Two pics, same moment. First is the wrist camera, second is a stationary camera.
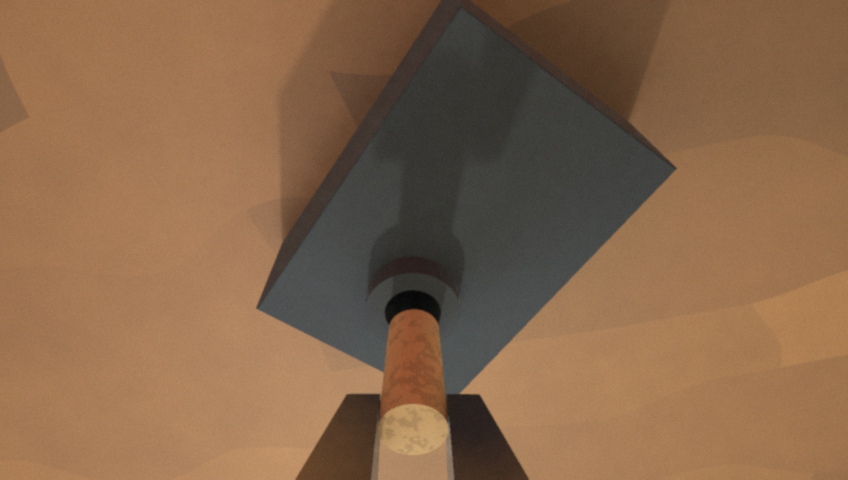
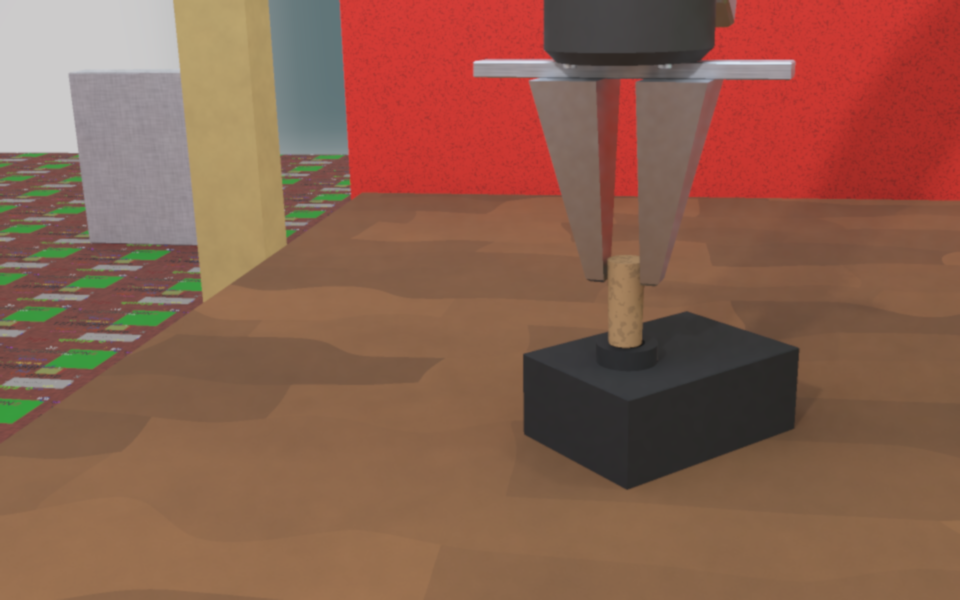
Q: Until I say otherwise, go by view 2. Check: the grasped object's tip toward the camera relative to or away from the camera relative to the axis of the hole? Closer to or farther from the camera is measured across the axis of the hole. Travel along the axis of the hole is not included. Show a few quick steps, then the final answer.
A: View 2: tip at (625, 342), hole at (627, 342)
View 1: tip at (413, 329), hole at (412, 313)
Let g be the gap along the axis, d the offset away from view 2's camera, and s the offset to the right in view 2
s ≈ -0.7 mm
In view 2 it looks 0.0 mm out along the axis: 0.95 g + 0.33 d = 0.0
In view 1 it looks 4.2 mm out along the axis: 0.6 g - 0.78 d - 0.19 s = 4.2
Solving: g = 1.4 mm, d = -4.1 mm
Final answer: toward

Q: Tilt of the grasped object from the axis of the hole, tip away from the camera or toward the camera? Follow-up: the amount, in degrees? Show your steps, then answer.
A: Tip at (625, 342)
30 mm back along its center line: (626, 268)
If it were straight, that would be at (626, 268)
The difference has a component of 0.3 px away from the camera
At about 0.68 px/mm, that's 0.3 / 0.68 = 0.4 mm
Its rear end leans asin(0.4 / 30) = 1° that way, so its tip points toward the camera
Final answer: toward, 1°

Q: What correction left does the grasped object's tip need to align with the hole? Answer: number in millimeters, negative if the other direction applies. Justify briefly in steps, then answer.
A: Tip at (625, 342), hole at (627, 342)
Gap along the axis ≈ 1.4 mm
Pushed straight in, it lands at (625, 345)
Its miss has a component of 1.9 px left
Scale that way ≈ 2.56 px/mm
Offset = 1.9 / 2.56 = 0.7 mm
Final answer: -0.7
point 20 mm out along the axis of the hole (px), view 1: (412, 367)
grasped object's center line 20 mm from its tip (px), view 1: (413, 384)
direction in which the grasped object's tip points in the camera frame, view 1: [-0.01, -0.48, 0.88]
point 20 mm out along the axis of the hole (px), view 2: (627, 293)
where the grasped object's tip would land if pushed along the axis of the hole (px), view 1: (413, 326)
